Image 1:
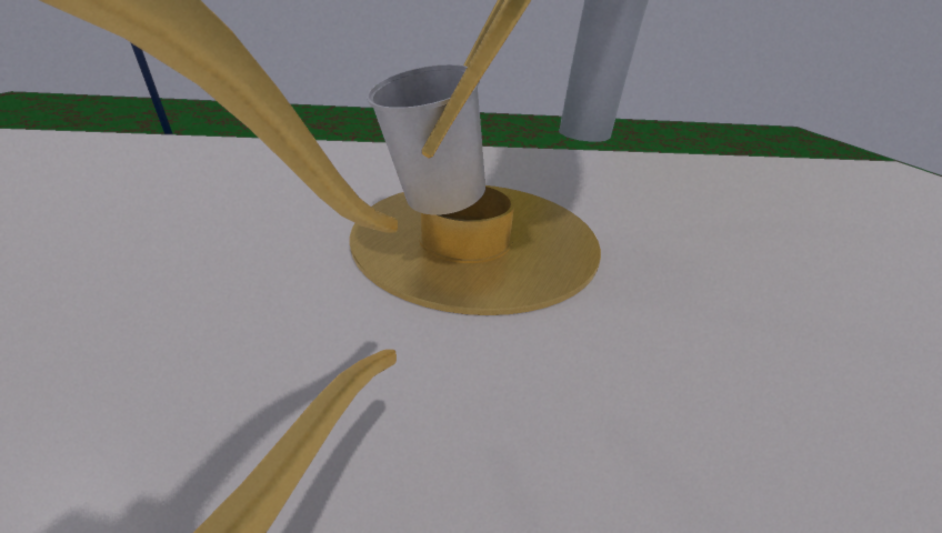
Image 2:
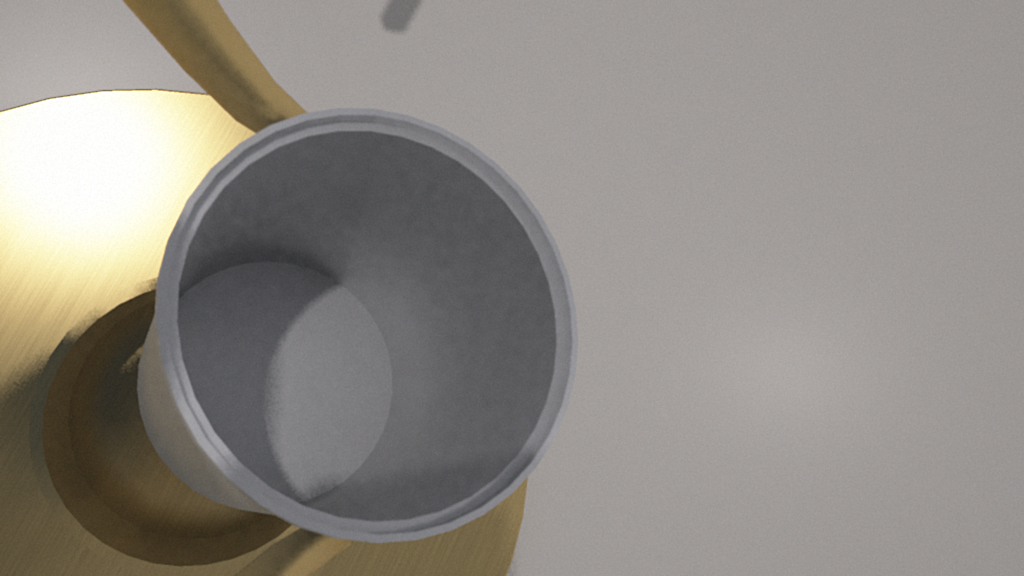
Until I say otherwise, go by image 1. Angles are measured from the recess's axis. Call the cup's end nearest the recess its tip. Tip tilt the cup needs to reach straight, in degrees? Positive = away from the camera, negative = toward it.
-10°
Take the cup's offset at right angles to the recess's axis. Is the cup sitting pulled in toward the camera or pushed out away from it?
Pulled in toward the camera, 8.3 mm.
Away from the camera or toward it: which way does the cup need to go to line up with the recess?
away
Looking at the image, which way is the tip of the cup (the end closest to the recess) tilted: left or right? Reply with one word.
right
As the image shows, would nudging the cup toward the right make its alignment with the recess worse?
No
